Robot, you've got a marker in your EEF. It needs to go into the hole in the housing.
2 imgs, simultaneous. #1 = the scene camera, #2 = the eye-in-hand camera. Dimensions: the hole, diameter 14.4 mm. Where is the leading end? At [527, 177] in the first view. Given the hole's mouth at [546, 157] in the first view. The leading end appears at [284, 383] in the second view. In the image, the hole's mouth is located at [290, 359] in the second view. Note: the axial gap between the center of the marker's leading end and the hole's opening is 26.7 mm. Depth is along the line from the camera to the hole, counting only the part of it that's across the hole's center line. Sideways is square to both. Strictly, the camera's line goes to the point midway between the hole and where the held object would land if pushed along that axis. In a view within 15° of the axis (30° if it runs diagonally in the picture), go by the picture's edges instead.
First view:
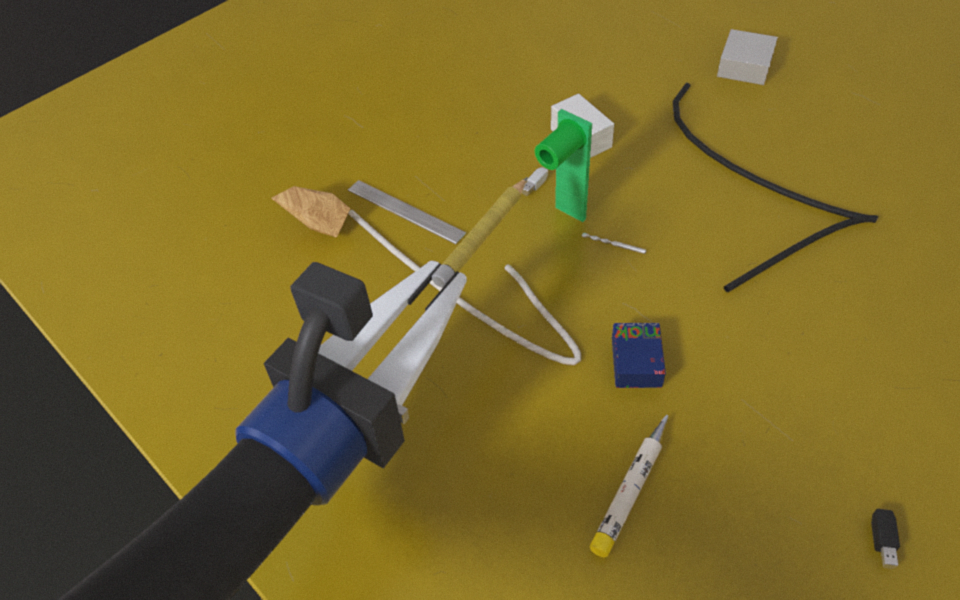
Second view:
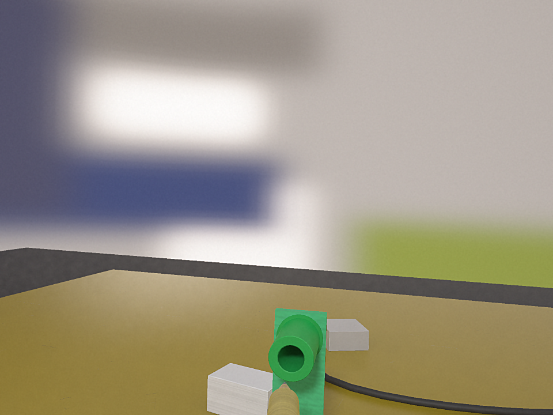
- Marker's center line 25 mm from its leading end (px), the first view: [511, 196]
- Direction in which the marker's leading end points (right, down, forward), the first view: [0.53, -0.66, 0.53]
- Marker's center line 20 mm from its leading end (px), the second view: [283, 401]
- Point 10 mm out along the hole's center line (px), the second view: [288, 365]
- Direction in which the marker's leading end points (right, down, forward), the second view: [0.03, 0.01, 1.00]
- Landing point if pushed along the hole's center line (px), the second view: [292, 363]
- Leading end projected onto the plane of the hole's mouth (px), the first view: [547, 159]
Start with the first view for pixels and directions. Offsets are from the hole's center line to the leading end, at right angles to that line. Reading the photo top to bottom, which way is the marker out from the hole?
Toward the bottom
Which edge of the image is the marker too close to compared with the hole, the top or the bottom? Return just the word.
bottom
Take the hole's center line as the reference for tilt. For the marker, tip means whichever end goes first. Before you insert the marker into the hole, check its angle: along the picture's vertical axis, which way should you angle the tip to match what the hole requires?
Down
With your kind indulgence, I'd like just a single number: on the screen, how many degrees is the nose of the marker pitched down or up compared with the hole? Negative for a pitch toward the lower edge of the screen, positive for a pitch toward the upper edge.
+6°
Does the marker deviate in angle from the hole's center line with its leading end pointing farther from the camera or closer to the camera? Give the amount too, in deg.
6° farther
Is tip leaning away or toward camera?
away
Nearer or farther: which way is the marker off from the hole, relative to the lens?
Farther
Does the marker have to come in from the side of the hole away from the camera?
Yes
